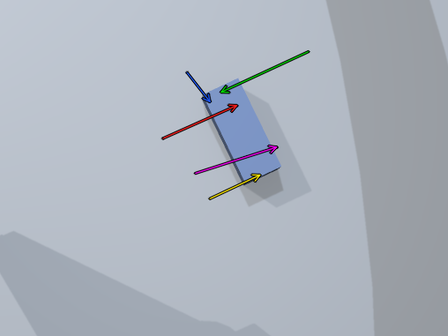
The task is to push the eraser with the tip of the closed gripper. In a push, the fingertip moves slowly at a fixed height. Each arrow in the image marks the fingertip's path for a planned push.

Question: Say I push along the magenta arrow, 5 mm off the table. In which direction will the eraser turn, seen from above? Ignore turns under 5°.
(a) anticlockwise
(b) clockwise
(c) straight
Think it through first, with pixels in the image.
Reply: The push goes from [195, 173] to [276, 147].
In the image, it goes mostly right.
The center of mass is at [240, 132].
The push's line passes below the center of mass.
Pushing right, below the center of mass, turns it counterclockwise.
Answer: a
